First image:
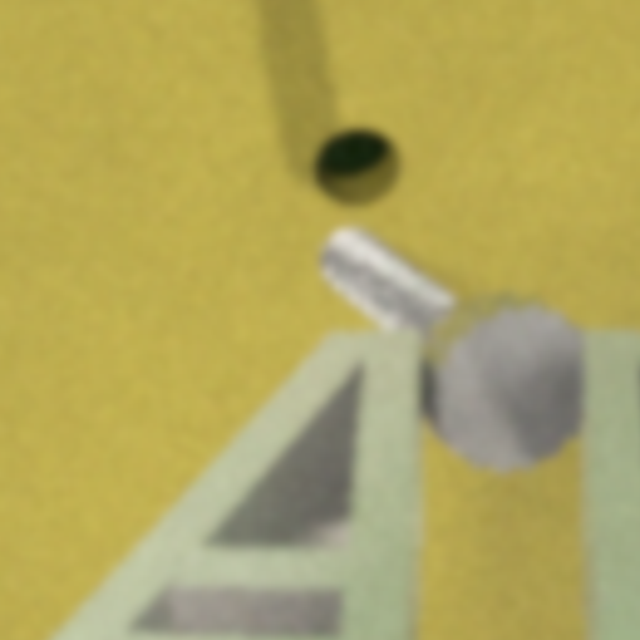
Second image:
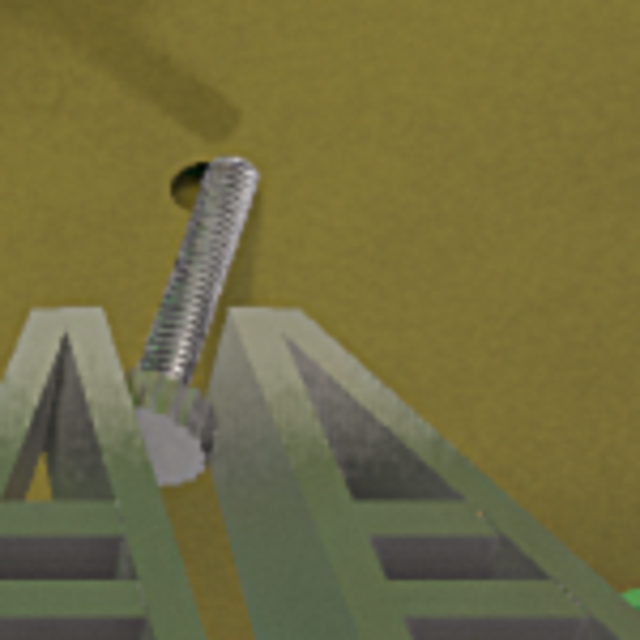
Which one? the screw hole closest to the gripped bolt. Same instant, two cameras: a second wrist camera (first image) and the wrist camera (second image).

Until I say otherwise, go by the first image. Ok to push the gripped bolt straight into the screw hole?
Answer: Not yet. Swing the gripped bolt's rear end 15° left and 7° away from the camera, pivoting on its tip. Move the gripped bolt 1.5 mm right and 3.3 mm towards the camera. Then slide it straight in.

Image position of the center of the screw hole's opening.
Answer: (357, 167)

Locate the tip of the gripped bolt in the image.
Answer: (348, 257)

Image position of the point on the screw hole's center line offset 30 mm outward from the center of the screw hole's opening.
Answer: (447, 499)

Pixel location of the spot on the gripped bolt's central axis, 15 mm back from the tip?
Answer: (468, 352)

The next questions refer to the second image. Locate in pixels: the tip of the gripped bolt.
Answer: (233, 171)

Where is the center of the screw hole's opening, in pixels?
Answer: (206, 188)

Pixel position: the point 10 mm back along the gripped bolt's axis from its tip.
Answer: (189, 302)

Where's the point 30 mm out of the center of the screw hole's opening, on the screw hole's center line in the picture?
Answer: (219, 579)

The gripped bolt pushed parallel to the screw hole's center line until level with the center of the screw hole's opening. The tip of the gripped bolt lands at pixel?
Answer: (232, 144)

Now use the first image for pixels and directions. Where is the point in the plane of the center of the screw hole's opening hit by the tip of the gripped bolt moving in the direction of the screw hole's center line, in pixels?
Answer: (342, 235)
